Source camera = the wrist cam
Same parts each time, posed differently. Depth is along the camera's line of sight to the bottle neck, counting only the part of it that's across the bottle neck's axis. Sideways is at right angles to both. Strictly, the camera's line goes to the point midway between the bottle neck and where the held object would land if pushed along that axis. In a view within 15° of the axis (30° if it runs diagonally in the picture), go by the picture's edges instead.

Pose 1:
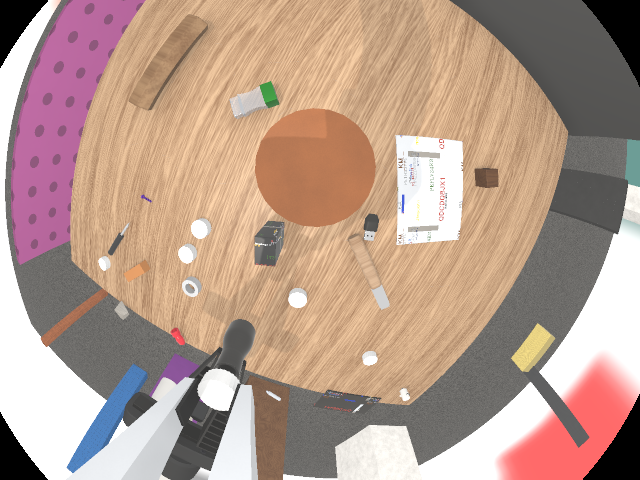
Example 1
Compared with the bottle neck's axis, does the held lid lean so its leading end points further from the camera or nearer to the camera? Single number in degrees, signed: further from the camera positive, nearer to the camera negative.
3
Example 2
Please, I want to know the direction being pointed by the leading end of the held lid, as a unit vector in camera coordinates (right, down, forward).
[-0.10, 0.00, 0.99]

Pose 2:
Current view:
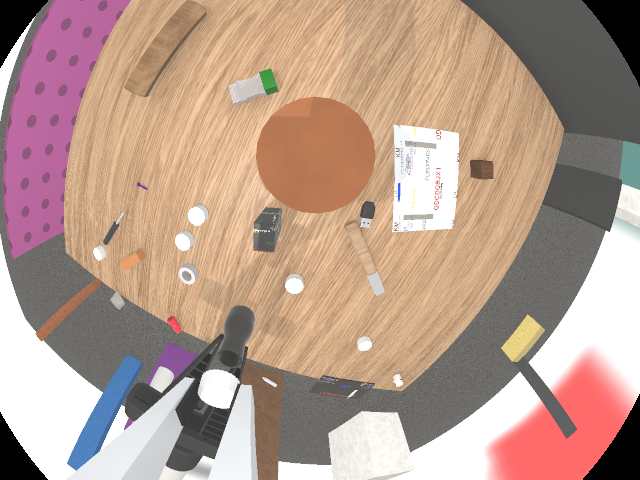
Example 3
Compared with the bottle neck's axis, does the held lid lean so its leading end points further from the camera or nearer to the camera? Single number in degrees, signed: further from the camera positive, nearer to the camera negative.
-6
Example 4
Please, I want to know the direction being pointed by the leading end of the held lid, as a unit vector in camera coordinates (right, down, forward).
[-0.17, -0.25, 0.95]

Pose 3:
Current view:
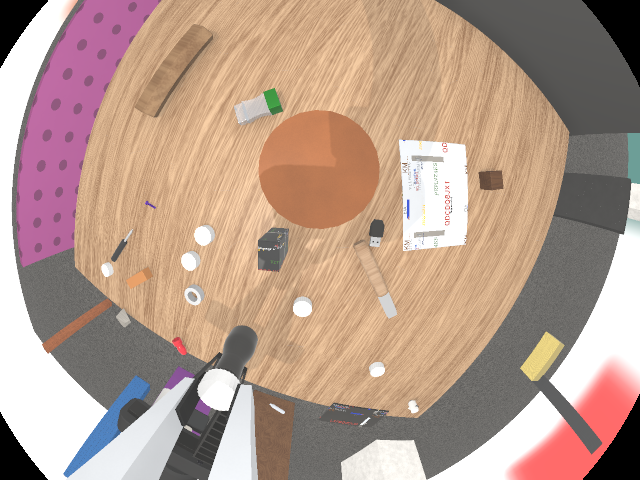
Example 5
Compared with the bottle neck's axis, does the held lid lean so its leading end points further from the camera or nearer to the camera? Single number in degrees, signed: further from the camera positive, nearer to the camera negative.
0
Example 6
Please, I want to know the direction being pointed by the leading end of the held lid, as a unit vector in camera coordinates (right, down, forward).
[-0.10, 0.00, 0.99]

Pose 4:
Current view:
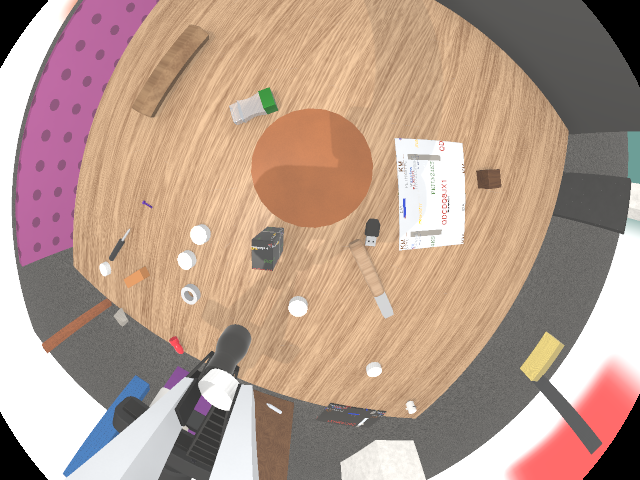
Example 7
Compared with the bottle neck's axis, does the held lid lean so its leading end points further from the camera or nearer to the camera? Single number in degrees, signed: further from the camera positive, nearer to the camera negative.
-16
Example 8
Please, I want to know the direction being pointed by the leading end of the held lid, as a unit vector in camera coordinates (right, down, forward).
[0.21, -0.14, 0.97]

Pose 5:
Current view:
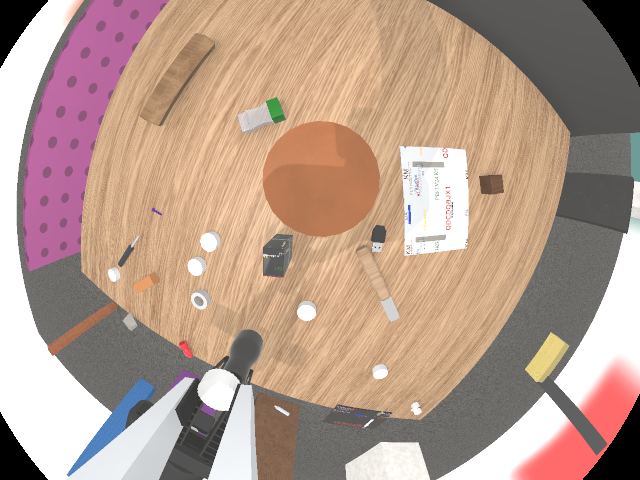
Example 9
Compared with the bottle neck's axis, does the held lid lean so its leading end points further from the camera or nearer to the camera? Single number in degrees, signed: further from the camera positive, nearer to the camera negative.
0
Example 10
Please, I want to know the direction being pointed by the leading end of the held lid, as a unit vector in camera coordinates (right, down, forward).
[-0.10, 0.00, 0.99]

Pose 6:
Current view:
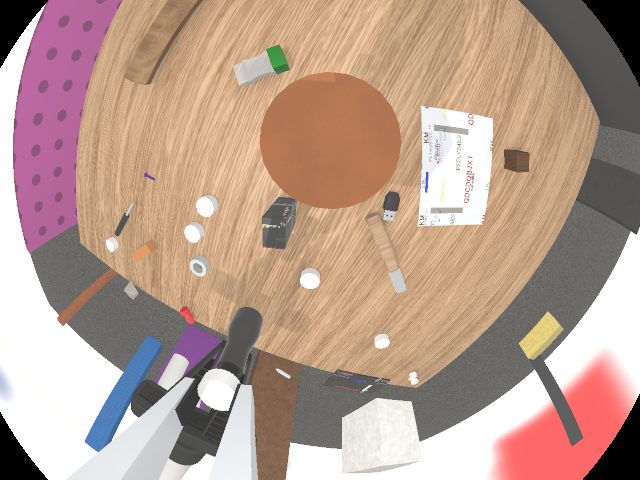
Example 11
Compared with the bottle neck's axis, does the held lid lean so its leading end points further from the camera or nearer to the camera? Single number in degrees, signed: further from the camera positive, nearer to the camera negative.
12
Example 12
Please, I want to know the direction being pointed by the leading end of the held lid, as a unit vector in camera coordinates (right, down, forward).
[-0.10, 0.00, 0.99]

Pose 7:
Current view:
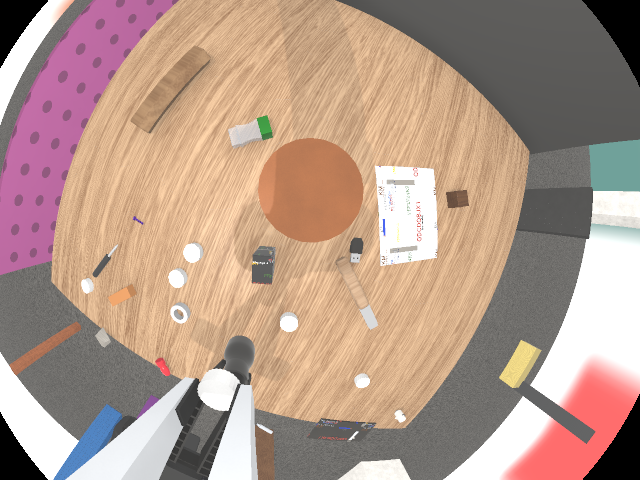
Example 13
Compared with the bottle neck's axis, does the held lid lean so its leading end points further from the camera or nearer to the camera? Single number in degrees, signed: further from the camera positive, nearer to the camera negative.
-10
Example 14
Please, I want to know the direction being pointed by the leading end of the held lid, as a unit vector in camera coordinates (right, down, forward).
[-0.10, 0.00, 0.99]

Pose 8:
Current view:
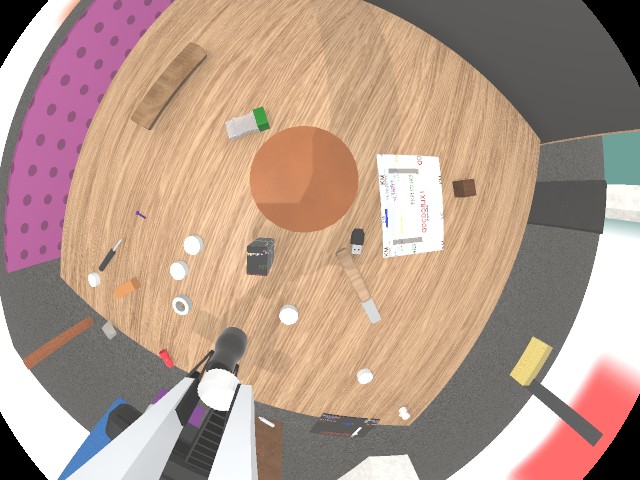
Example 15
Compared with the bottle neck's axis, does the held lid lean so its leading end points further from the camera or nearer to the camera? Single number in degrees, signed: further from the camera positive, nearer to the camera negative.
-7
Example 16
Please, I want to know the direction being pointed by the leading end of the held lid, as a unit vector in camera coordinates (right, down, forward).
[-0.10, 0.00, 0.99]
